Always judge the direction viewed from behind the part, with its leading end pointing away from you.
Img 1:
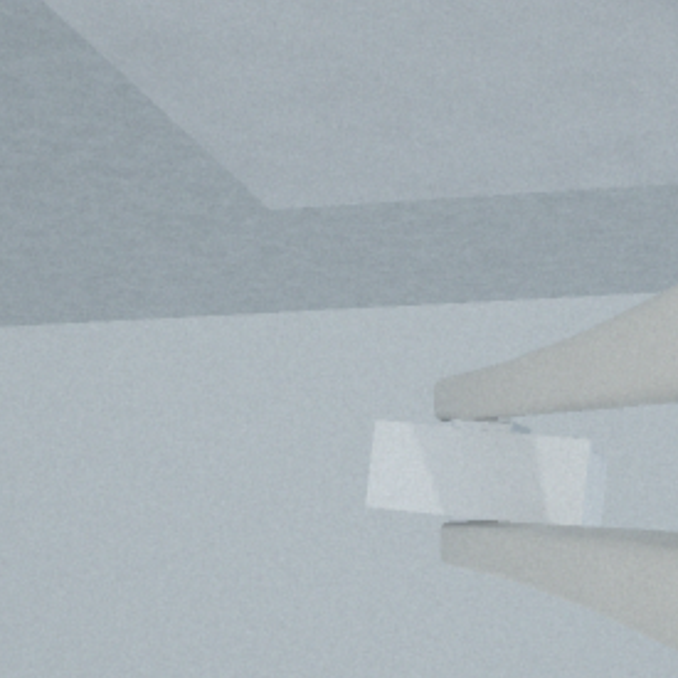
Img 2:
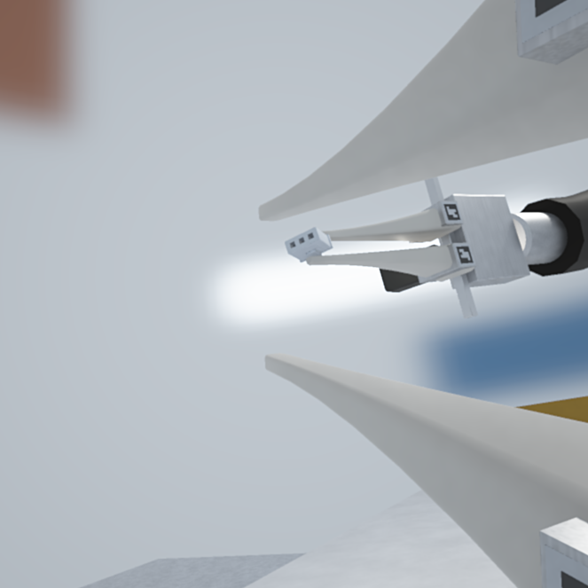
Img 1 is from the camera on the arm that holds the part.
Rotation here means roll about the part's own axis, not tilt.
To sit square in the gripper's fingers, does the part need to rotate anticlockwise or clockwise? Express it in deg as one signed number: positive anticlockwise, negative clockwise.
8
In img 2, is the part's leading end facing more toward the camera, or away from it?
toward
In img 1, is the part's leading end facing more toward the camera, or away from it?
away
